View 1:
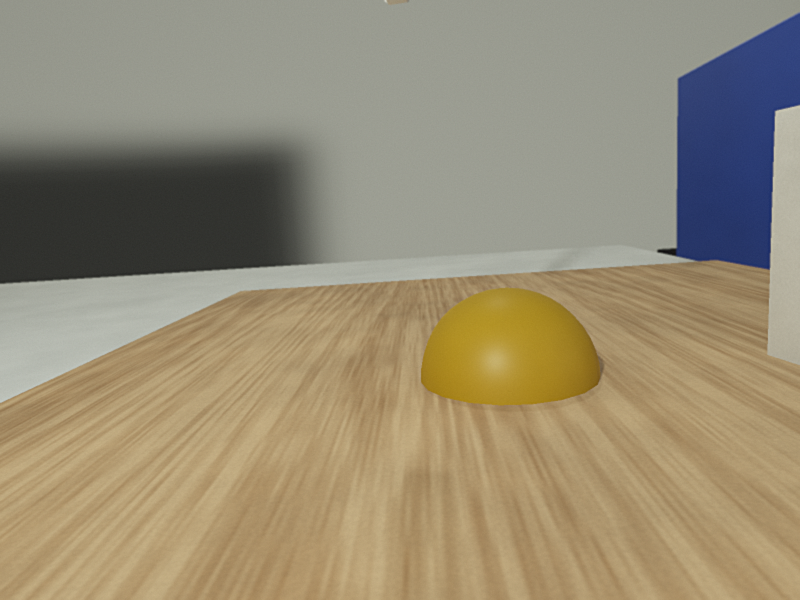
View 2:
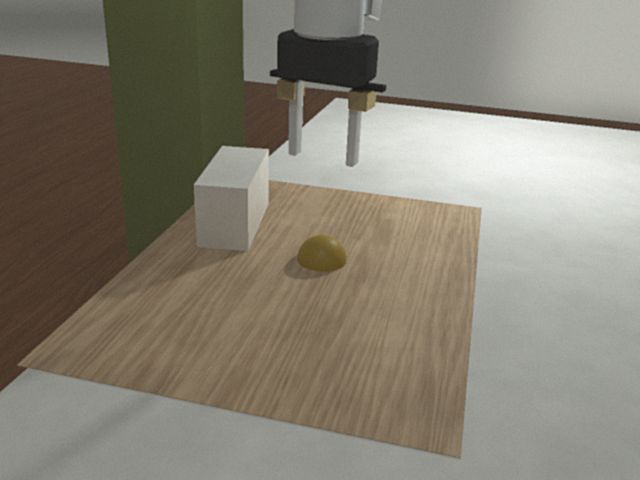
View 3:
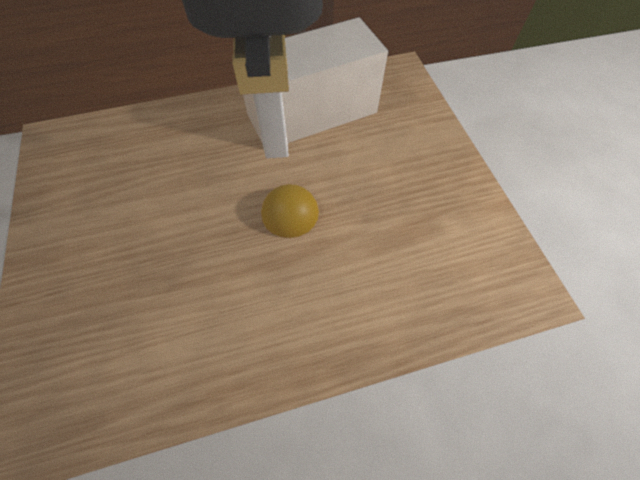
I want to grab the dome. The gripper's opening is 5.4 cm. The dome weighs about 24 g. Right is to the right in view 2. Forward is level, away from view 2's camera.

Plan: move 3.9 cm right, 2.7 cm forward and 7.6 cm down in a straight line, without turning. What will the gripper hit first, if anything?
Nothing
